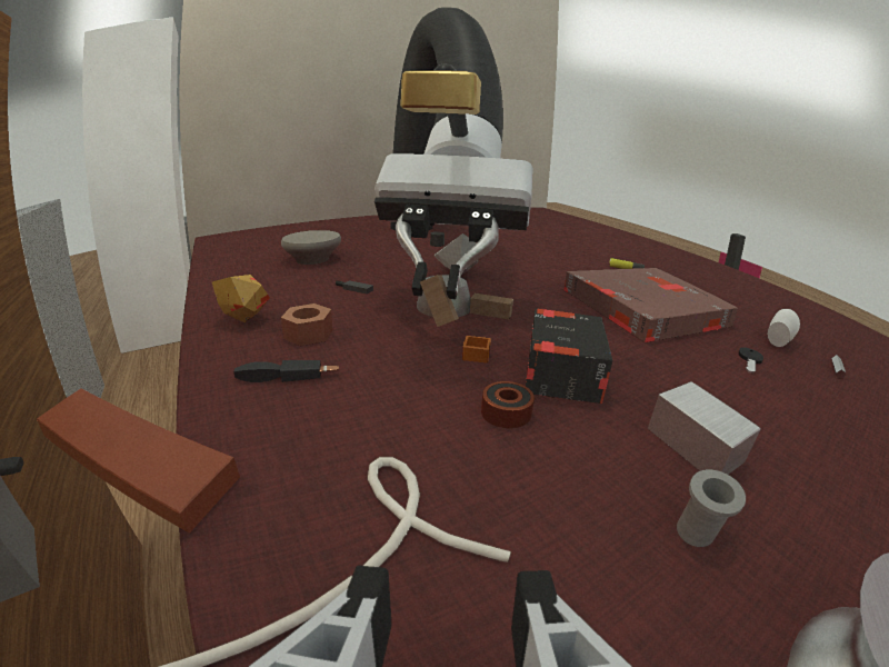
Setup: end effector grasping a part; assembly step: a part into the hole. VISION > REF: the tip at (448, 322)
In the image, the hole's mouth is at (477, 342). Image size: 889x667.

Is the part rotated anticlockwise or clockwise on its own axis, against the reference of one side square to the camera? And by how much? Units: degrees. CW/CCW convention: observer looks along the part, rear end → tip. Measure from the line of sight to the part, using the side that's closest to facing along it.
Unclear from this view: probably between 22° clockwise and 6° anticlockwise. I'd look again from closer, or from another side.
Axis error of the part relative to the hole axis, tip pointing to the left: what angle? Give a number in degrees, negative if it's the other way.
-24
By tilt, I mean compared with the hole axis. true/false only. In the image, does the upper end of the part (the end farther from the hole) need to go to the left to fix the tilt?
false
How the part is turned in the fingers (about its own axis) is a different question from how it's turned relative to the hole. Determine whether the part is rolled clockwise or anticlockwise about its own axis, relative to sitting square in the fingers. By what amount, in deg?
Can't tell exactly from this view: somewhere between 27° clockwise and 0°. I'd look again from closer, or from another side.
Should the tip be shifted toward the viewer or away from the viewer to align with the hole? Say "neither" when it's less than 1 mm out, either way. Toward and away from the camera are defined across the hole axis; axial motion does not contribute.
Toward
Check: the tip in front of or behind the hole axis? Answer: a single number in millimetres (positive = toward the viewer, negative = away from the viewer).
-17
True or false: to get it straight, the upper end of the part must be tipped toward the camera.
True
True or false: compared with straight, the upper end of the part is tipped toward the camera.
False
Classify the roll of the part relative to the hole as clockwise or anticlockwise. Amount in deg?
Hard to tell from this view: somewhere between 17° clockwise and 11° anticlockwise. I'd look again from closer, or from another side.
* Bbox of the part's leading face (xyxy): [437, 318, 458, 327]
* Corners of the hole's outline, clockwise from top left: (468, 336), (488, 338), (486, 347), (465, 345)
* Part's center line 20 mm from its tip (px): (437, 295)
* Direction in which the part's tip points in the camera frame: [0.36, 0.93, 0.04]
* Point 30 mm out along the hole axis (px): (480, 298)
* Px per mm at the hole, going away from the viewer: 0.7
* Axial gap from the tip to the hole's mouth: 5 mm
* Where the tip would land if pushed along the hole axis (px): (447, 329)
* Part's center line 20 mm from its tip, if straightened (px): (449, 295)
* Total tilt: 32°
